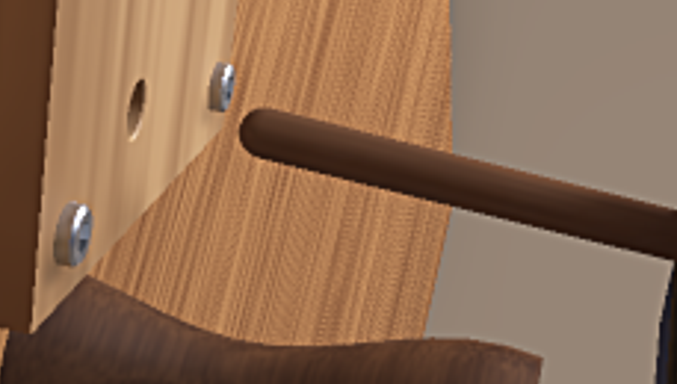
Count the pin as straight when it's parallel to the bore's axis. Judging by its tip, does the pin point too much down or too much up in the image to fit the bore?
up

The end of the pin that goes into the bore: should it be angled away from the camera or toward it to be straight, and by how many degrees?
Toward the camera, 3°

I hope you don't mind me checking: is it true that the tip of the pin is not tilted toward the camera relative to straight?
Yes

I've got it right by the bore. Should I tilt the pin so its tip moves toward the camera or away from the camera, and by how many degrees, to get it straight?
Tip toward the camera, 3°
